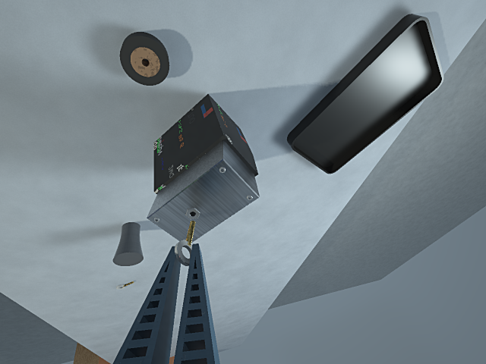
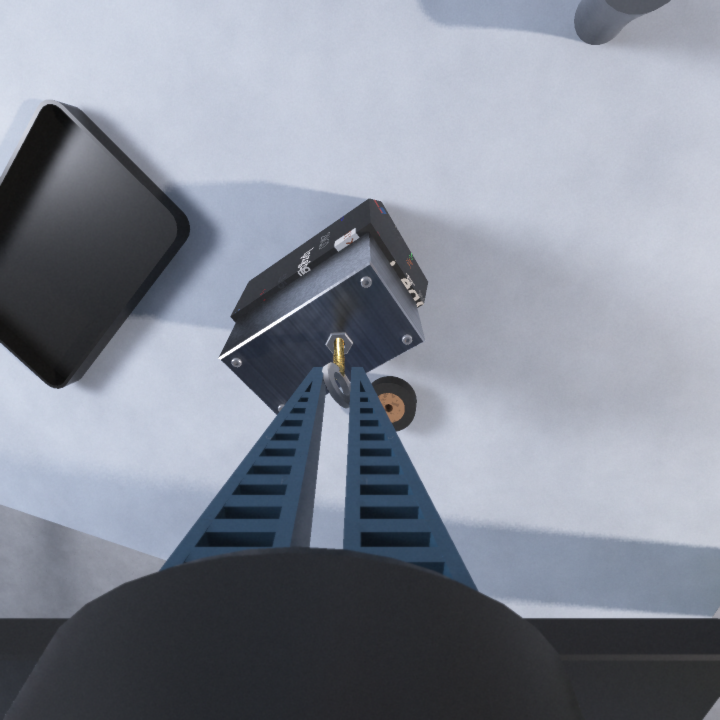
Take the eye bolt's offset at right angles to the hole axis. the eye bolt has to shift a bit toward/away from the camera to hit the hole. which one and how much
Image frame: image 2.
away, 4 mm

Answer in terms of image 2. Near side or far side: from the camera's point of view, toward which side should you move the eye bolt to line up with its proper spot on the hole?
Far side

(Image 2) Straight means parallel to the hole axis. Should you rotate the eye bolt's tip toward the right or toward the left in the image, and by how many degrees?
Toward the right, 2°
